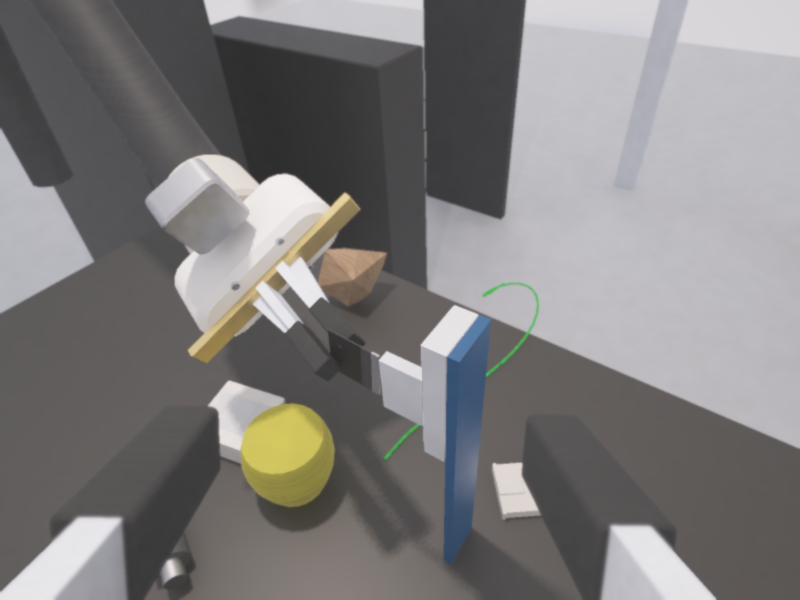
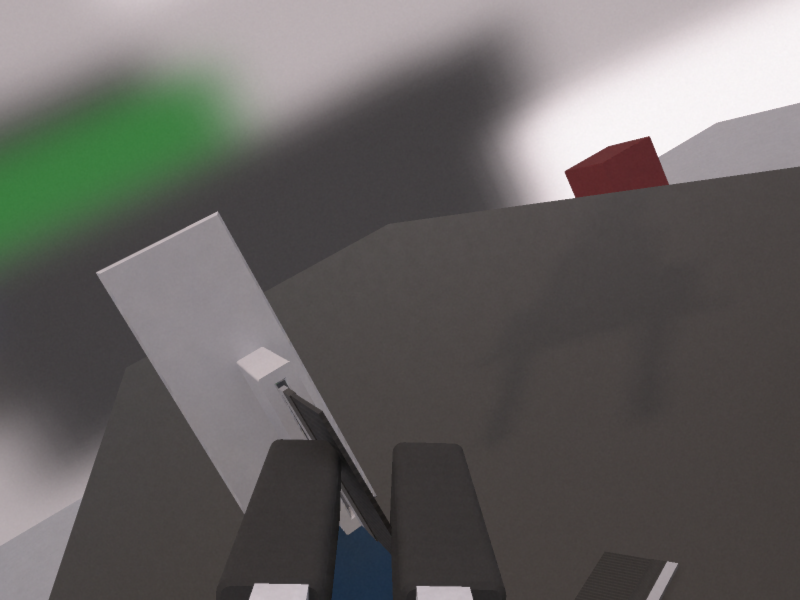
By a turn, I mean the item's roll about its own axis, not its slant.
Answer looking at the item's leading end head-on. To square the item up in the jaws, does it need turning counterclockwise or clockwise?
Counterclockwise
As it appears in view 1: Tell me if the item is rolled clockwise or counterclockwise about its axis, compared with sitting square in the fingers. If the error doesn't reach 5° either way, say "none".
Clockwise
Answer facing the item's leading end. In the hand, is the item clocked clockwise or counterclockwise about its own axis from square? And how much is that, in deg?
Clockwise, 32.6°
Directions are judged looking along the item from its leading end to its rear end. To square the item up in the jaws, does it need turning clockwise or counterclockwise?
Counterclockwise
